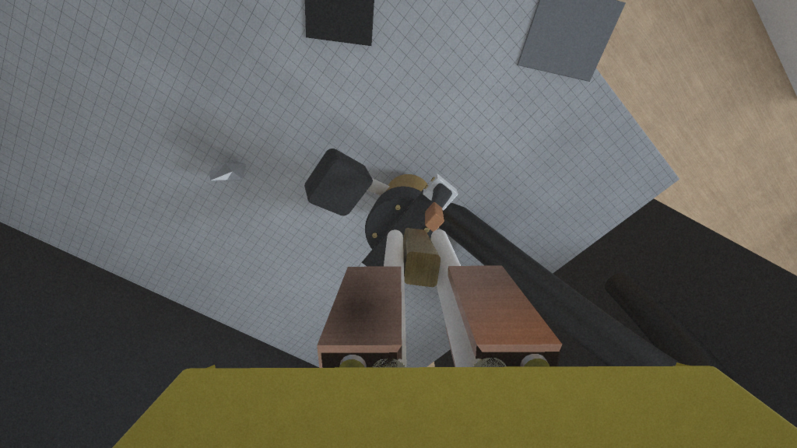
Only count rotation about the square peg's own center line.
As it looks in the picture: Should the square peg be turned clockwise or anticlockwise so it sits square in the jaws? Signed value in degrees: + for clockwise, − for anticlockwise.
-8
